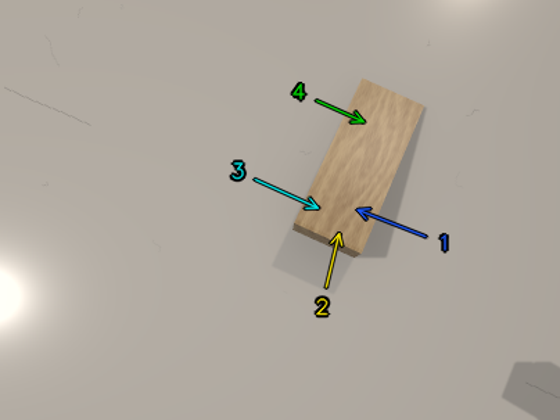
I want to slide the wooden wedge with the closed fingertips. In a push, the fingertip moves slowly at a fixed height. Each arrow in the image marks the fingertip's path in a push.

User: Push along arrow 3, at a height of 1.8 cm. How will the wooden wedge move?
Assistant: It slides, and turns counterclockwise by about 20° (seen from above).
